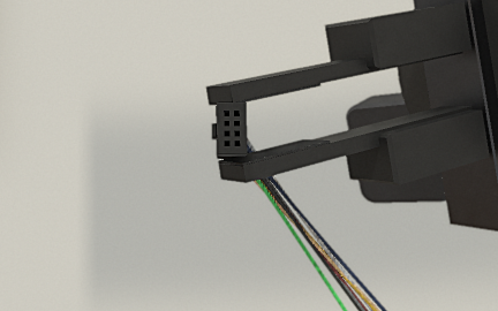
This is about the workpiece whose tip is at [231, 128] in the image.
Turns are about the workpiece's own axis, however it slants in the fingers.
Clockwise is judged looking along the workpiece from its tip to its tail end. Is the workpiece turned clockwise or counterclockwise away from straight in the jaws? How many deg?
9° clockwise

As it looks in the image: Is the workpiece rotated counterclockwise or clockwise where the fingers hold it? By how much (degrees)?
9° clockwise

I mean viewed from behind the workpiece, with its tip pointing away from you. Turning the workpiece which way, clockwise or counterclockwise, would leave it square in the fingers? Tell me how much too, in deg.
9° clockwise
